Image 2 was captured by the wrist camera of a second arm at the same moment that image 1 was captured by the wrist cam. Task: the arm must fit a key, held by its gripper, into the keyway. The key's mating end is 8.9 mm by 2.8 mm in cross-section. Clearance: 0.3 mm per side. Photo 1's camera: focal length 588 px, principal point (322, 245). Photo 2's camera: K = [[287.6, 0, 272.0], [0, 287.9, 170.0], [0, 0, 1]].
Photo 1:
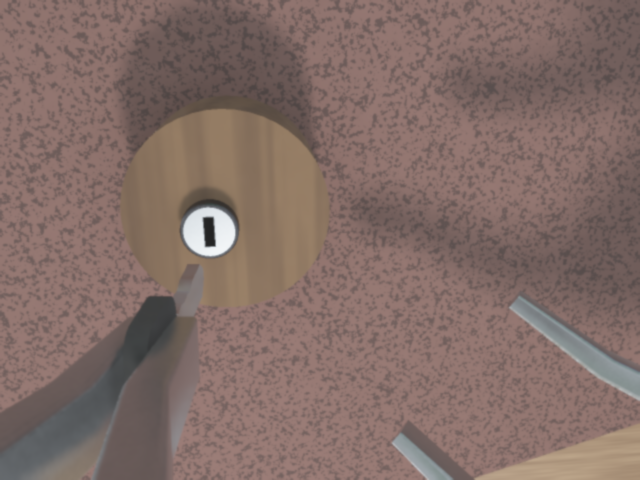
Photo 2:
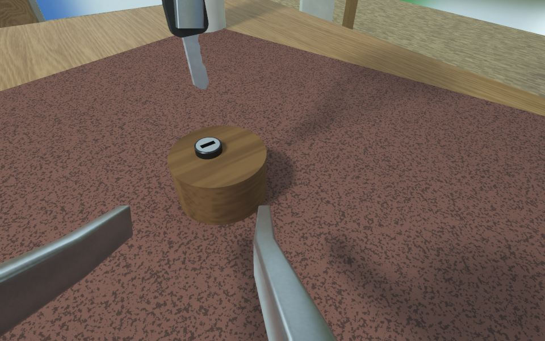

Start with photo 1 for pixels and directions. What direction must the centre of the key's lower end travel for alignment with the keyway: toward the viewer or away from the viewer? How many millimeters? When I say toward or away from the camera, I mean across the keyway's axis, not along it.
Away, 3 mm
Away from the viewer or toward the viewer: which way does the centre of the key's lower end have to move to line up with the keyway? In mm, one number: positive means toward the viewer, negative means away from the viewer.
-3
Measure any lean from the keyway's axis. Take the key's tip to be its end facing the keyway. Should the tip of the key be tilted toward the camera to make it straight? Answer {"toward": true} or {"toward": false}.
{"toward": false}
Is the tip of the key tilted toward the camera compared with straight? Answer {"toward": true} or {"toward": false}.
{"toward": true}
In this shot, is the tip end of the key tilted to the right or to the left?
It's tilted to the right.
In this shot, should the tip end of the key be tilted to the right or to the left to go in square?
It should be tilted to the left.
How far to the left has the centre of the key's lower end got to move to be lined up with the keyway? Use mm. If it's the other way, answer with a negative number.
-1
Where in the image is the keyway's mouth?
(209, 232)
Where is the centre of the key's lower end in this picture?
(197, 273)
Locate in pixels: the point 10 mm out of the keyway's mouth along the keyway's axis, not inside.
(206, 243)
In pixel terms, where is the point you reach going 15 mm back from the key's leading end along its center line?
(182, 303)
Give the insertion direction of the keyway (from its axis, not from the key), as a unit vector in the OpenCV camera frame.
[-0.11, -0.35, 0.93]
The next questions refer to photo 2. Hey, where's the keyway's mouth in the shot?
(207, 144)
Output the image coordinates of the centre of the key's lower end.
(202, 88)
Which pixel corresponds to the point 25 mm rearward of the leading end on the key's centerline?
(192, 39)
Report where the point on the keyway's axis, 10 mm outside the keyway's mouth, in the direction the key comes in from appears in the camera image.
(205, 131)
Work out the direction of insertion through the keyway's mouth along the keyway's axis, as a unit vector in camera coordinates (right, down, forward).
[-0.01, 0.74, 0.68]
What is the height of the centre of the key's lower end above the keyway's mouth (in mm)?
37 mm
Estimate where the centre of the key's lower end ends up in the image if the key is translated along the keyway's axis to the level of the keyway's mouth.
(211, 143)
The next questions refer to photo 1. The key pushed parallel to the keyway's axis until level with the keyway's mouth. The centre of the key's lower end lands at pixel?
(209, 223)
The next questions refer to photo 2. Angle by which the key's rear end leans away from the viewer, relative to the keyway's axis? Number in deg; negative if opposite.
+6
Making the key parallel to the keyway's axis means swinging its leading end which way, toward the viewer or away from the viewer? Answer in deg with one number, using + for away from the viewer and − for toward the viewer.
+6
